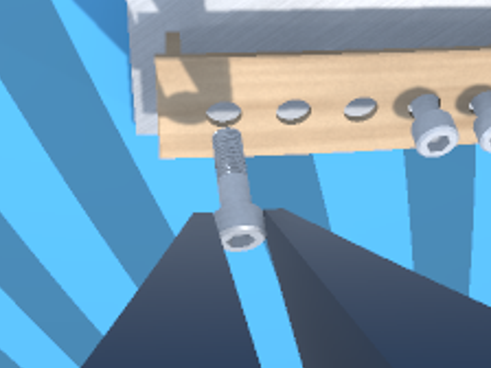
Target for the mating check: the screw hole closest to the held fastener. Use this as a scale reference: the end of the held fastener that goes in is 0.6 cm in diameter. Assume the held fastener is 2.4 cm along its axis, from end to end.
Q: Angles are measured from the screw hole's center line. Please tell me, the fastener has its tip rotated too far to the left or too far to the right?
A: Too far to the left.
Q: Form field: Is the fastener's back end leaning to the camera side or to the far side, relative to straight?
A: The back end leans 6° to the far side.
